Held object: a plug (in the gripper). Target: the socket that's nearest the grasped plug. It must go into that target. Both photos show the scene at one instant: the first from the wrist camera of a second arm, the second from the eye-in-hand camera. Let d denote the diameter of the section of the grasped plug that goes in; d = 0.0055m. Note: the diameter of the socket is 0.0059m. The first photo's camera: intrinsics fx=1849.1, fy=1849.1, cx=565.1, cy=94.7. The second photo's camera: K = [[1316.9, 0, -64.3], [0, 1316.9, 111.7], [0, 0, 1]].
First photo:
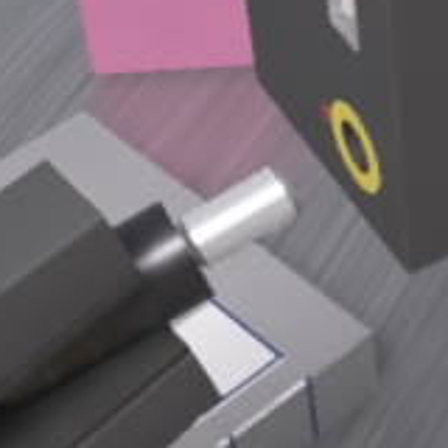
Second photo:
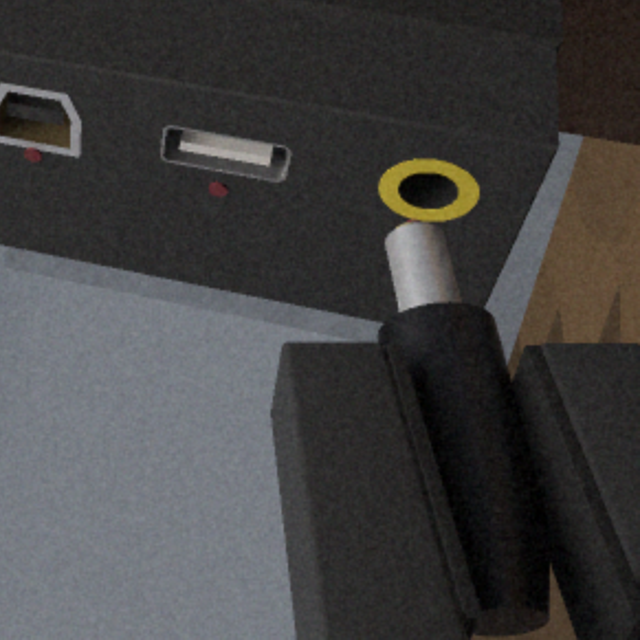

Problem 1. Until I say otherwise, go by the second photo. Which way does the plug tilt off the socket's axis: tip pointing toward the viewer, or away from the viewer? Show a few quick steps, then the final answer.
If it were straight, the plug would be seen about 51° from end-on
It's seen about 57° from end-on
Its tail end leans 57 - 51 = 6° away from the viewer, so its tip points toward the viewer
Answer: Toward
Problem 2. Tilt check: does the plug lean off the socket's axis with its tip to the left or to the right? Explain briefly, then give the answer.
Tip at [412, 232]
30 mm back along its center line: [482, 533]
If it were straight, that would be at [395, 514]
The difference has a component of 89.7 px to the right
At about 13.08 px/mm, that's 89.7 / 13.08 = 6.9 mm
Its tail end leans asin(6.9 / 30) = 13° that way, so its tip points to the left
Answer: Left
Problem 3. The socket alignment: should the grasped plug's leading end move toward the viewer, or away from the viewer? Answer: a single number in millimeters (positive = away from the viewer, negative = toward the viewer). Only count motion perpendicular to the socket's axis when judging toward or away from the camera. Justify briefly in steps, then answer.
The second photo: tip at [412, 232], socket at [428, 190]
The first photo: tip at [290, 187], socket at [355, 147]
Let g be the gap along the axis, d the offset away from the second photo's camera, and s the offset to the right in the second photo
s ≈ -1.2 mm
In the second photo it looks 4.1 mm out along the axis: 0.76 g + 0.65 d = 4.1
In the first photo it looks 1.1 mm across the axis (down is positive): -0.59 d + 0.81 s = 1.1
Solving: g = 8.4 mm, d = -3.5 mm
Answer: 3.5
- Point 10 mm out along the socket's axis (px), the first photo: [263, 185]
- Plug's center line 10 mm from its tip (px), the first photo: [197, 242]
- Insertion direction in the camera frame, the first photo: [0.84, -0.36, 0.41]
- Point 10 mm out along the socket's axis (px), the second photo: [424, 268]
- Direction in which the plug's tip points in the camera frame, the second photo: [0.04, -0.77, 0.64]
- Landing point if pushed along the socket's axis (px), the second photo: [417, 166]
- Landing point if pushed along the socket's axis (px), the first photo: [370, 153]
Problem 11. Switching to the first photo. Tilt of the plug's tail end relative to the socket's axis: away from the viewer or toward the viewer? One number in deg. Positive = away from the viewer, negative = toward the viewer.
12
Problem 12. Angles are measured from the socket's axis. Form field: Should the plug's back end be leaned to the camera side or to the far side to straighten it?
The back end should be leaned 12° to the camera side.
